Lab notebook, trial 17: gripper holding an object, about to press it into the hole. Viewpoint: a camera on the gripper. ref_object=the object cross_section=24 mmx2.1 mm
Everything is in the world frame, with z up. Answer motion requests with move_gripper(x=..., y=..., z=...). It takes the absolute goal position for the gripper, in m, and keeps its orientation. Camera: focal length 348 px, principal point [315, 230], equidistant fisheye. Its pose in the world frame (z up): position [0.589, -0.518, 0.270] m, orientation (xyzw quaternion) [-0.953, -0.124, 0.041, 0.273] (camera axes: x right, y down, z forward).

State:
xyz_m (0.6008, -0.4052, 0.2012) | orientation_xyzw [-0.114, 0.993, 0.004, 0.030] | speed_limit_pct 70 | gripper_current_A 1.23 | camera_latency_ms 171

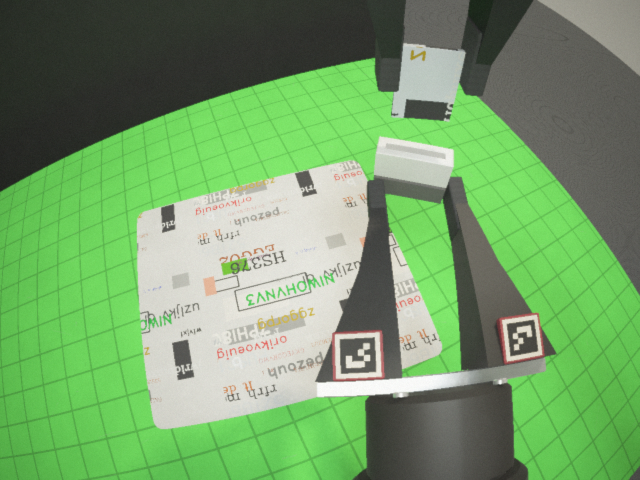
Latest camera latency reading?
171 ms
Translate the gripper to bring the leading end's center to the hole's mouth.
move_gripper(x=0.6018, y=-0.4119, z=0.1891)
